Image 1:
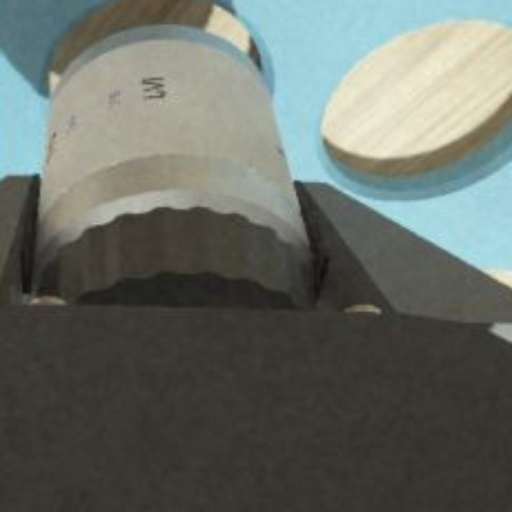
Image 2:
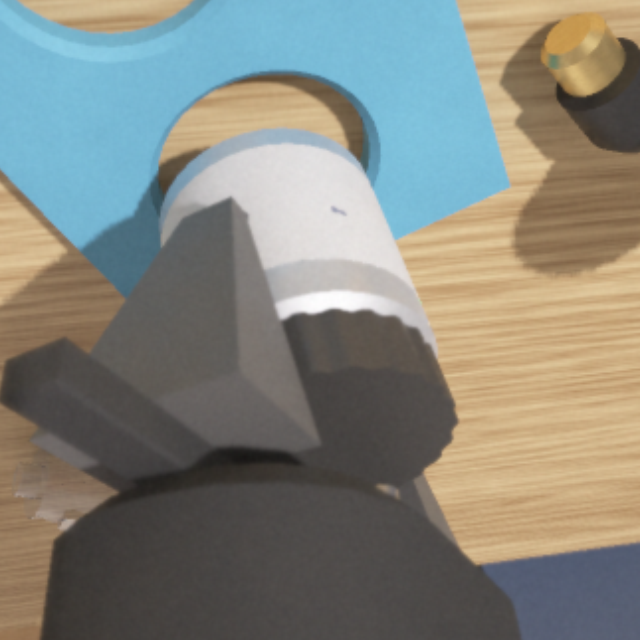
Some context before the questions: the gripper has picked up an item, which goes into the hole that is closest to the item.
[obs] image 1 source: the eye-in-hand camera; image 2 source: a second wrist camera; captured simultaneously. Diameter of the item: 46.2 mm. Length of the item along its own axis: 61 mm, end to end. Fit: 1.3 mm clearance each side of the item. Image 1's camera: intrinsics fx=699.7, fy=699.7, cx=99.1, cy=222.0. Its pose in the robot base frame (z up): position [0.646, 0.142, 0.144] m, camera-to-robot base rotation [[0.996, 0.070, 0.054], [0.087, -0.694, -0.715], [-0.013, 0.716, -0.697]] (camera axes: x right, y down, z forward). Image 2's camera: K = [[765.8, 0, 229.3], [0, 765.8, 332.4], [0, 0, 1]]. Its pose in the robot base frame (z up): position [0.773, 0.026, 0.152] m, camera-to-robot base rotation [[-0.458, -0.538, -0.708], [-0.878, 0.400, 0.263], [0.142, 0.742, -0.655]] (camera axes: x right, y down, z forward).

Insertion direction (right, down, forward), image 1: [0.01, -0.72, 0.70]
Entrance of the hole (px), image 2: (266, 177)
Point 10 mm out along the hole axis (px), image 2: (274, 205)
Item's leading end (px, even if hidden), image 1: (158, 117)
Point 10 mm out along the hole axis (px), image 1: (157, 125)
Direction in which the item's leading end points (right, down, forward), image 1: [0.01, -0.72, 0.70]
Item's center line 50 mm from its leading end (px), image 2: (313, 397)
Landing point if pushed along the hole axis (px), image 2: (256, 183)
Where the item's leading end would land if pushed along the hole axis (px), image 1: (155, 87)
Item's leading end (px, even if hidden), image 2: (264, 214)
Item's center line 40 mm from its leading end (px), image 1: (168, 259)

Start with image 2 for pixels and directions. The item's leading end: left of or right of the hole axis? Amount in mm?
Left, 2.5 mm

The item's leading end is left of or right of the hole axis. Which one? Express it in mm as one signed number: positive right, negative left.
-2.5
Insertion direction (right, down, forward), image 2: [-0.14, -0.74, 0.66]
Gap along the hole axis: 10.8 mm
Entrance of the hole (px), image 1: (155, 97)

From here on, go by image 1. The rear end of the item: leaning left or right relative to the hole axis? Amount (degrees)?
0 degrees
